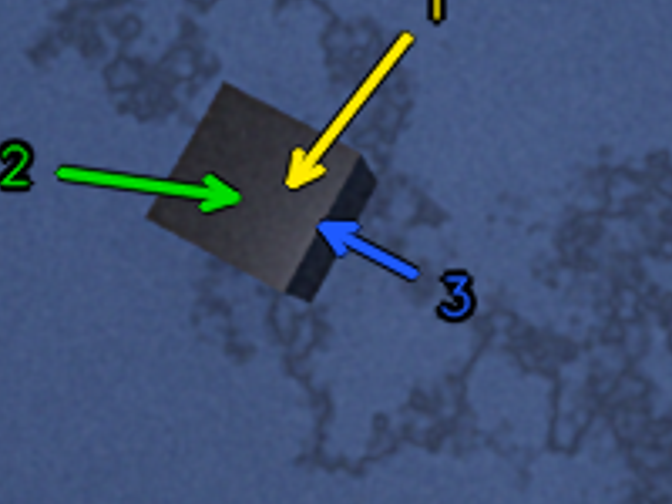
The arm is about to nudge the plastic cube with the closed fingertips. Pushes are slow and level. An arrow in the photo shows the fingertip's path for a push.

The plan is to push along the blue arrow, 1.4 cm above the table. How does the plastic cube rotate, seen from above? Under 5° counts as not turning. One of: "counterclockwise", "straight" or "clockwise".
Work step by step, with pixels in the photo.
The push goes from [413, 273] to [324, 226].
In the photo, it goes mostly left.
The center of mass is at [270, 199]. Projected to the push's height, it's at [274, 202].
The push's line passes through the center of mass.
Pushing left, through the center of mass, slides it with almost no turn.
Answer: straight
